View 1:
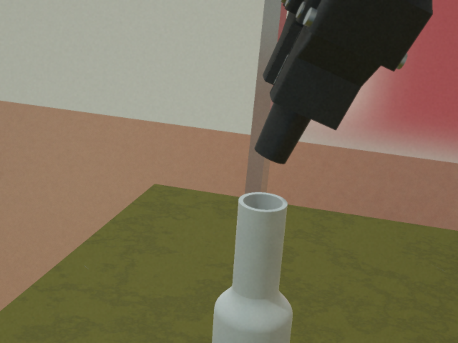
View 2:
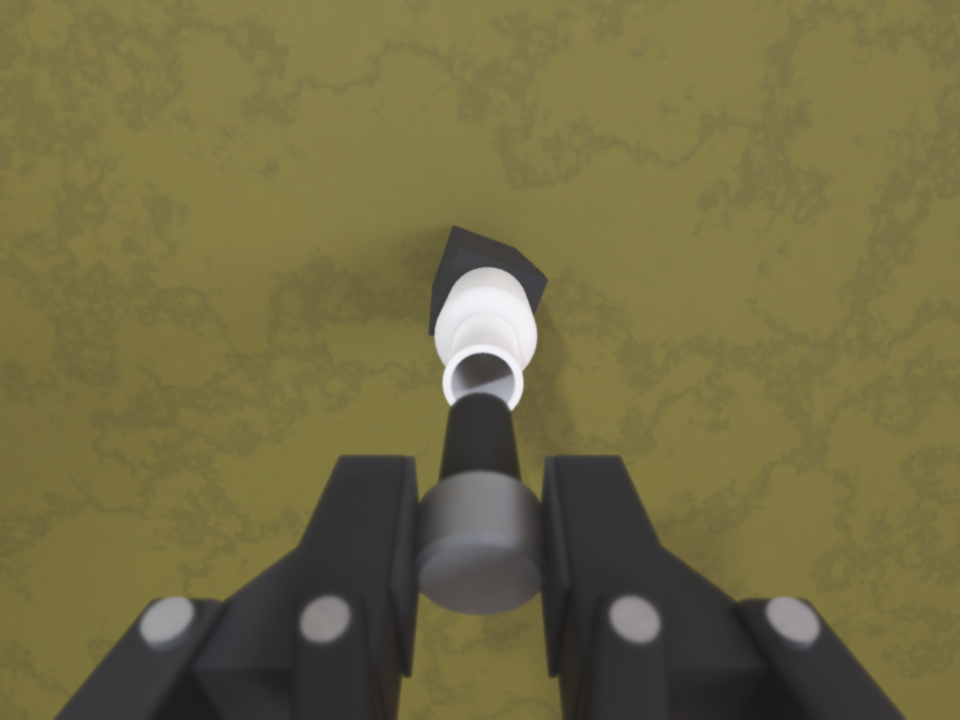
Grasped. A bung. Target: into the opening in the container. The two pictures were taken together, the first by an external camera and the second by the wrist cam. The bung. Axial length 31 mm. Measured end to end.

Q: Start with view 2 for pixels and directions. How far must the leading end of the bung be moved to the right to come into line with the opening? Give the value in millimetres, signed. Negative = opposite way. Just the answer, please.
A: +0.2
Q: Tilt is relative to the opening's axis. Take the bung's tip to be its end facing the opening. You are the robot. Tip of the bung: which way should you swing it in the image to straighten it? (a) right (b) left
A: a
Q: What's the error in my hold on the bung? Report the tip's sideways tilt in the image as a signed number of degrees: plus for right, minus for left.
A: -2.4°
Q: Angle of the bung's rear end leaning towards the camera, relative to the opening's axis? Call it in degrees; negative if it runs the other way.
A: -21.0
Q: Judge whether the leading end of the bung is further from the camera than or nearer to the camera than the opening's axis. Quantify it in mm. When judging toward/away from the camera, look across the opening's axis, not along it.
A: 0.9 mm further
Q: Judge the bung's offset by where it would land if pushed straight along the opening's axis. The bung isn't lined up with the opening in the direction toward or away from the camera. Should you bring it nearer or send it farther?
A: Nearer
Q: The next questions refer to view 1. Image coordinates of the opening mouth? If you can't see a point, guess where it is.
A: (263,201)
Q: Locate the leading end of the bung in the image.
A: (269,155)
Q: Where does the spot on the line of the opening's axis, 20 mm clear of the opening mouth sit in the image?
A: (268,141)
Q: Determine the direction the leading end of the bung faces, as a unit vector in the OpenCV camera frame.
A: [-0.42, 0.86, 0.29]
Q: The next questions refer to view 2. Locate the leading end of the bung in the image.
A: (479,416)
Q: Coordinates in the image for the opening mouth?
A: (482,383)
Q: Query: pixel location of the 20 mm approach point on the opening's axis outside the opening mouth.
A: (480,421)
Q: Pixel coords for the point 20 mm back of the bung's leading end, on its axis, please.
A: (479,511)
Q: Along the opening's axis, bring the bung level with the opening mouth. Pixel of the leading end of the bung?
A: (481,388)
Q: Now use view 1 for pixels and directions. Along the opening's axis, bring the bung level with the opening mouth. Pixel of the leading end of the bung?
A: (265,202)
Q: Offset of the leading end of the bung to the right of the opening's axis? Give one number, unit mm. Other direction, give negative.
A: +0.9
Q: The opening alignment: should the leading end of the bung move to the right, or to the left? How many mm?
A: 0.9 mm left
